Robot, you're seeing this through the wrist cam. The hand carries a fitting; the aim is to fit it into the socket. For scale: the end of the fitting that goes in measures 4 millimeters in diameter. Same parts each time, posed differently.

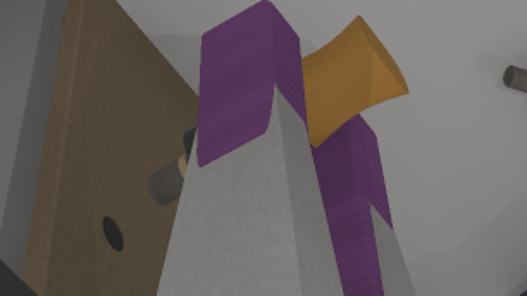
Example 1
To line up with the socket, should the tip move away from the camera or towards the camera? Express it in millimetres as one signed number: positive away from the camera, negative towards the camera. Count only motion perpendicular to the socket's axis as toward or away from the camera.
+1.4
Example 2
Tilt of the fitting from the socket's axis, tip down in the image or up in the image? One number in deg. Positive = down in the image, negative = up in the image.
0
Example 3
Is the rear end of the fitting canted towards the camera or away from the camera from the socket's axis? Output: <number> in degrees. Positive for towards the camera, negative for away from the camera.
0
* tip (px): (156, 191)

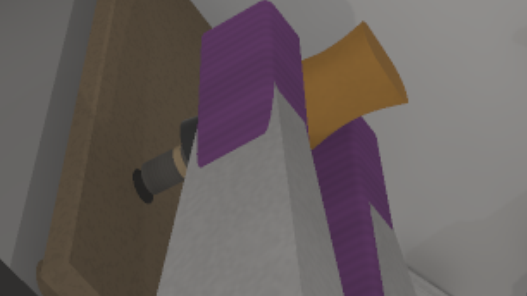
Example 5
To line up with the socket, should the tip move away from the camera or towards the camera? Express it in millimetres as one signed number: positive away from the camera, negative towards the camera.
+1.2
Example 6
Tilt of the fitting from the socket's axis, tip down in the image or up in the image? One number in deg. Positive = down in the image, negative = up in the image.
-1
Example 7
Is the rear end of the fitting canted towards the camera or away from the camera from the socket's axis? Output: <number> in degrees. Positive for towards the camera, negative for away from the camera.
-2
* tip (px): (149, 179)

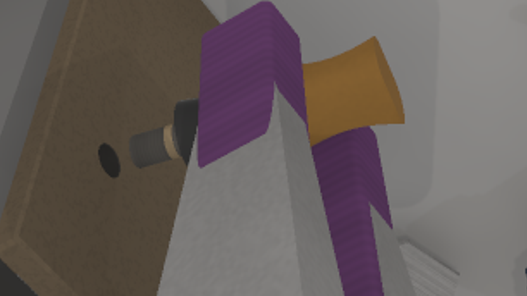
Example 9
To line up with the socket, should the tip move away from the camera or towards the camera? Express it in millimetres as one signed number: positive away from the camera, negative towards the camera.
+1.3
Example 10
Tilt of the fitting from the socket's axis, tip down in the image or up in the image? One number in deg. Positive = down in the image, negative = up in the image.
-10
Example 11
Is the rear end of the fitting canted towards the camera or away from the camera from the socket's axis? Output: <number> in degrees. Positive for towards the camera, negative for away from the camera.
-6
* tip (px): (135, 152)

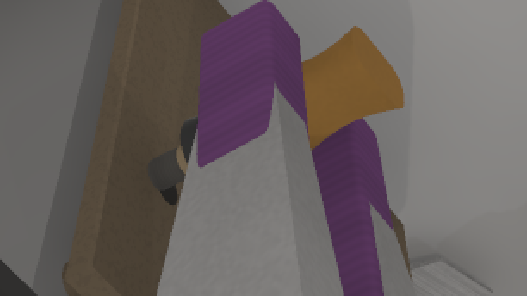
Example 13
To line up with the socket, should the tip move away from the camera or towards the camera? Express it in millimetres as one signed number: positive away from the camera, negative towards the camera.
+1.8
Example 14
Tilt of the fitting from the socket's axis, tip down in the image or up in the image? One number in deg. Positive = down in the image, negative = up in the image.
-2
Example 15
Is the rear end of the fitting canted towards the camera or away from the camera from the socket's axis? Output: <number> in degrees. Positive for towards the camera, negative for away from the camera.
+4
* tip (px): (157, 175)

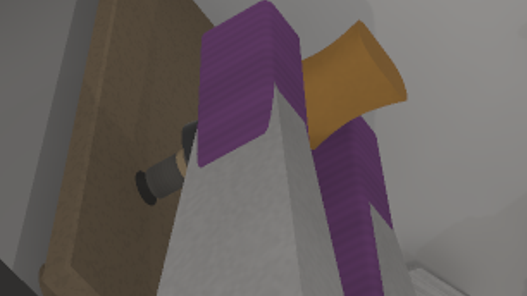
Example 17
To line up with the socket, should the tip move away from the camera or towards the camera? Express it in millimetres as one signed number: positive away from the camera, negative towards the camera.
0.0
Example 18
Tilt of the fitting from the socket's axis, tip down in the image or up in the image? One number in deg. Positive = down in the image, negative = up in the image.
0
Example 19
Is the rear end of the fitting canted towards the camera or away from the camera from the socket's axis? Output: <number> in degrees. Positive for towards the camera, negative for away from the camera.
0
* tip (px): (154, 183)
